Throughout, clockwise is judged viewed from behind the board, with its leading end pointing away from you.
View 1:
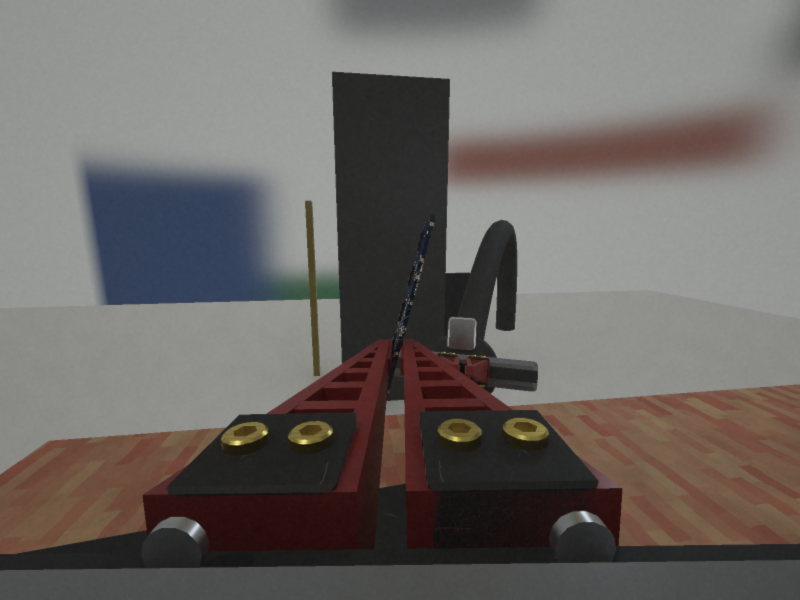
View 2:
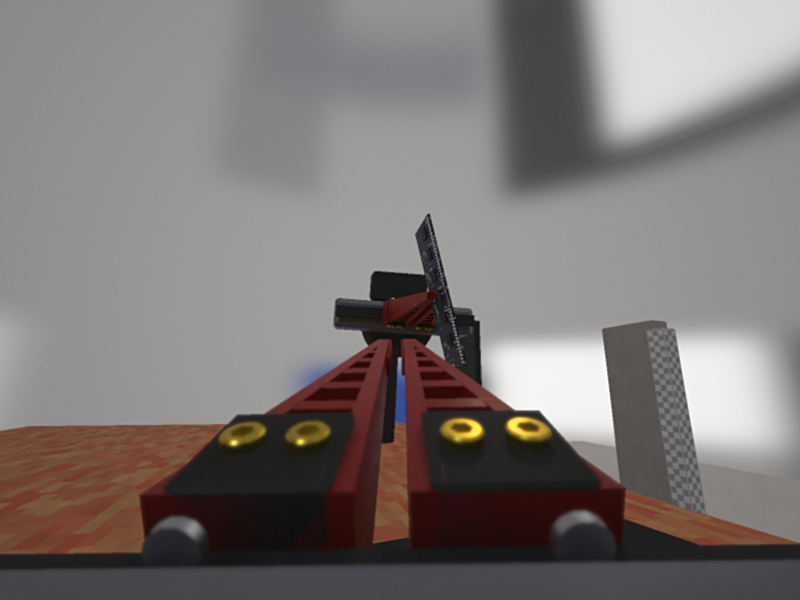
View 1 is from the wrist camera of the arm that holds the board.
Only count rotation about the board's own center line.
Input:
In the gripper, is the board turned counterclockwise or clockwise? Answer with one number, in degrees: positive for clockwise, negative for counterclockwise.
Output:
15.7
